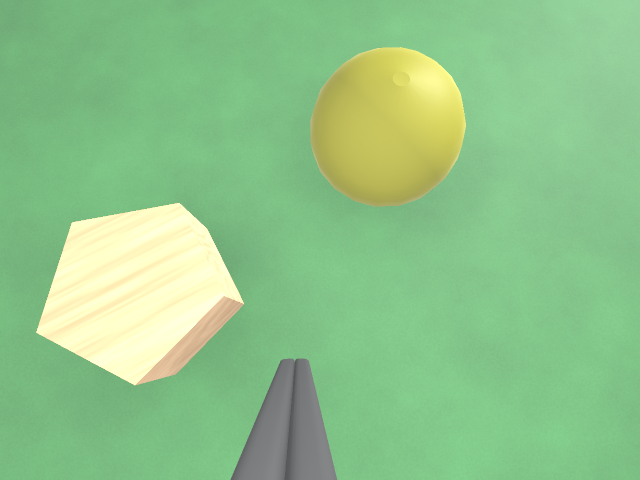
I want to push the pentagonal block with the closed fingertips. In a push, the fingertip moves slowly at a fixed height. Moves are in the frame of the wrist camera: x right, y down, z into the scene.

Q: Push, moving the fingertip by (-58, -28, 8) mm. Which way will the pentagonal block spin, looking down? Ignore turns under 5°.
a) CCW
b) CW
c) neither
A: c
